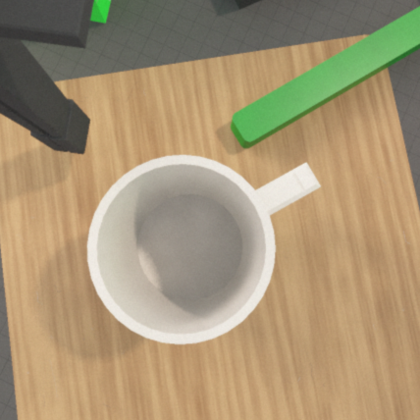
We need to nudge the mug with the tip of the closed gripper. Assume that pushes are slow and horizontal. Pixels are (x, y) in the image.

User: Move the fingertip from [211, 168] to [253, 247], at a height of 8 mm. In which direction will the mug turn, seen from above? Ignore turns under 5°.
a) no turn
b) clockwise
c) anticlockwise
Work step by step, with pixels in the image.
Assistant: In the image, it goes mostly down.
The center of mass is at [198, 240].
The push's line passes right of the center of mass.
Pushing down, right of the center of mass, turns it clockwise.
Answer: b
